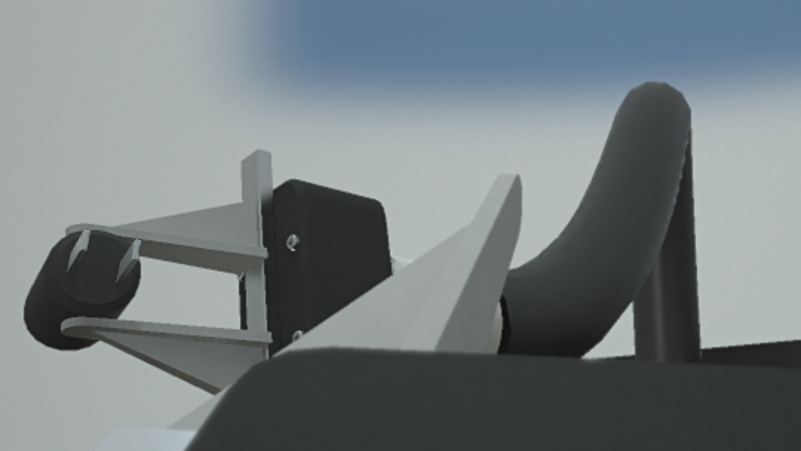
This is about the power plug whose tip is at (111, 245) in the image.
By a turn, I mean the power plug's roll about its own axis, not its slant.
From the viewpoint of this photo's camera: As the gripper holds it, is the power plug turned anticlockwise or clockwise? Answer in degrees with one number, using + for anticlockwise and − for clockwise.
-8

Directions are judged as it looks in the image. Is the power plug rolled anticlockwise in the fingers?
no
